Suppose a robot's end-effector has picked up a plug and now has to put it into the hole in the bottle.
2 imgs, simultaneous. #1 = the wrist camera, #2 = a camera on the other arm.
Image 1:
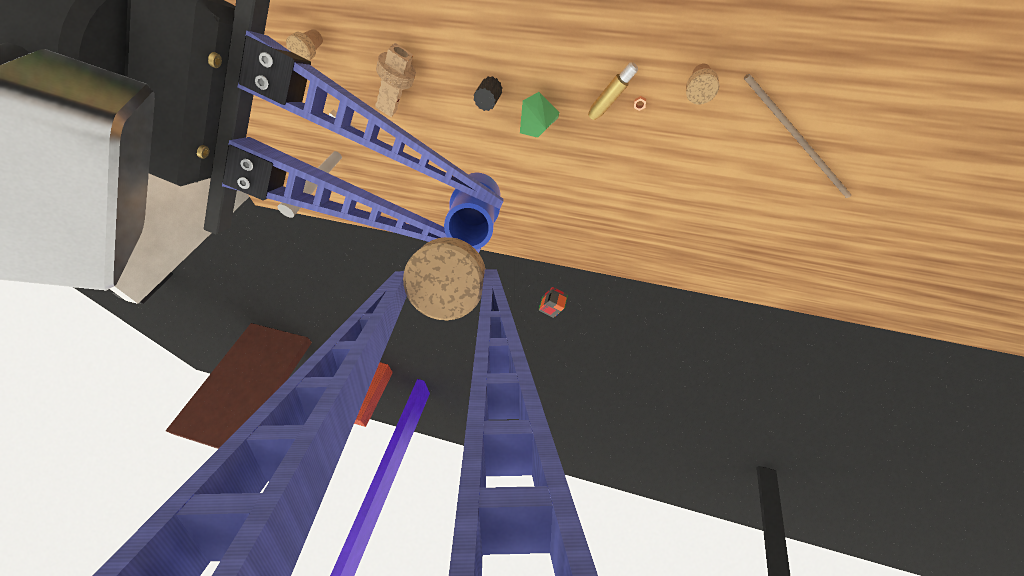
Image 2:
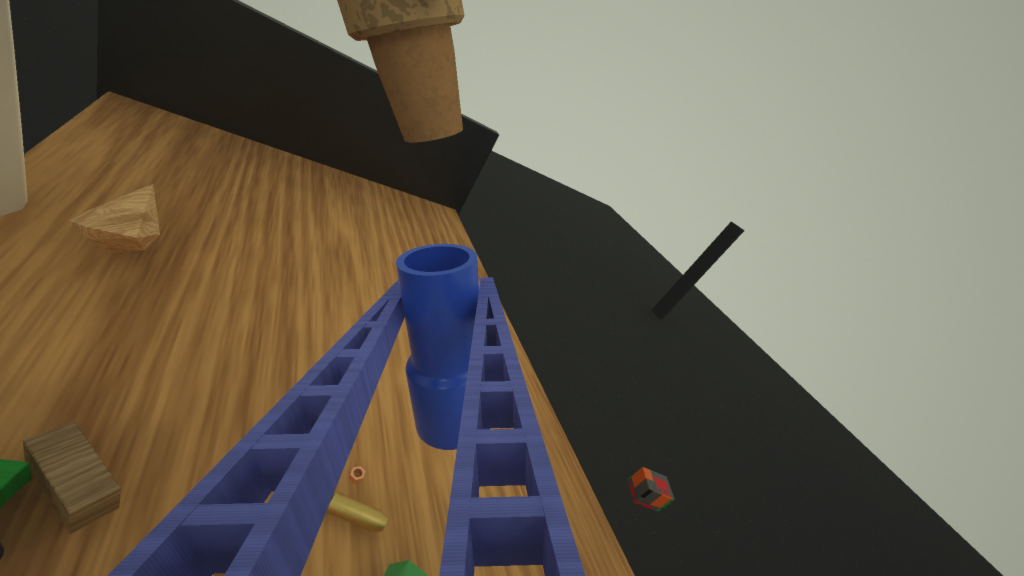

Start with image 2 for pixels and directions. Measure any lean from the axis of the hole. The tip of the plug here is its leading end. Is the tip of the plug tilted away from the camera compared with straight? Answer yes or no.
yes
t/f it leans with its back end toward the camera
true
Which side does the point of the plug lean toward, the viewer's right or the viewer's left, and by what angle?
The viewer's right, 8.5°
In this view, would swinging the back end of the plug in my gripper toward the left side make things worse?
Yes
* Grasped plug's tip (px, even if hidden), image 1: (458, 258)
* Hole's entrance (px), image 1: (468, 227)
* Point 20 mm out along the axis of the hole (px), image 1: (464, 243)
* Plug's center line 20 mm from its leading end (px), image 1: (449, 273)
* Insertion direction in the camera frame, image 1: [-0.01, -0.45, 0.89]
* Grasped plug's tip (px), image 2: (433, 134)
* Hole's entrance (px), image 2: (437, 258)
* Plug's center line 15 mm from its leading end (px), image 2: (415, 57)
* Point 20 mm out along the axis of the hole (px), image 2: (428, 180)
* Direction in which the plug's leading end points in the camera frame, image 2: [0.15, 0.83, 0.54]
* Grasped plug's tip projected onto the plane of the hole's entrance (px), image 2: (446, 258)
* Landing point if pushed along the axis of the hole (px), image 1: (466, 232)
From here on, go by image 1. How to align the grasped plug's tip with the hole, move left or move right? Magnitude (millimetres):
0.5 mm right
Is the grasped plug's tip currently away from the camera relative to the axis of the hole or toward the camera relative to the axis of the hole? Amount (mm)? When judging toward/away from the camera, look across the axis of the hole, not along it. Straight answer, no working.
2.4 mm away
